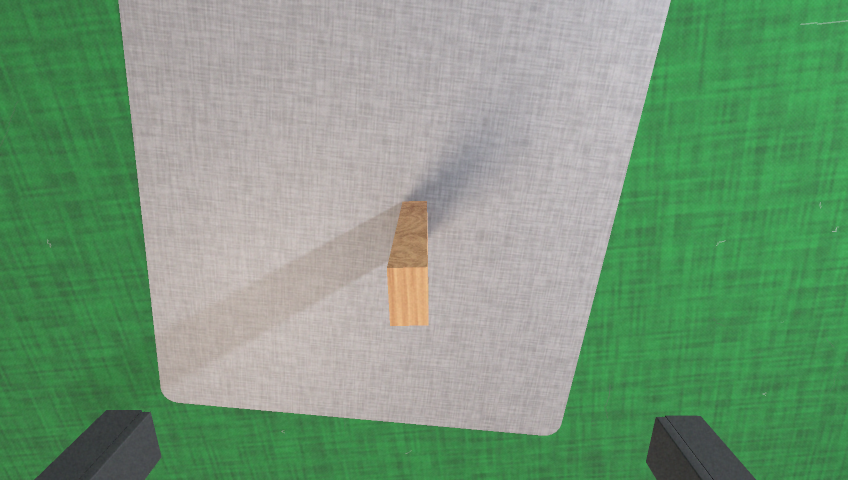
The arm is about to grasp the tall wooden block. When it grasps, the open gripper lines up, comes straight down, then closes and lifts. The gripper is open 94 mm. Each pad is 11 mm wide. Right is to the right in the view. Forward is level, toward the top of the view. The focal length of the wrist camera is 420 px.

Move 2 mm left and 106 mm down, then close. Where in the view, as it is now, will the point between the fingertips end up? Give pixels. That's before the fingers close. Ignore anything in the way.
[411, 250]

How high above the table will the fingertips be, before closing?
43 mm

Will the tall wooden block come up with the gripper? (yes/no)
yes

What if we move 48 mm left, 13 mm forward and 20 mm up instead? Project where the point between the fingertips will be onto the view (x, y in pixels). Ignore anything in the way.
[48, 466]

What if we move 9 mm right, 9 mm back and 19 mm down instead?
[443, 407]

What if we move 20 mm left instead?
[298, 435]

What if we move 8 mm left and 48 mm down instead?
[385, 314]

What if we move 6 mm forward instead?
[402, 412]

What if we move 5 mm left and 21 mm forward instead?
[373, 339]

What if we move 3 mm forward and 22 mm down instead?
[407, 357]
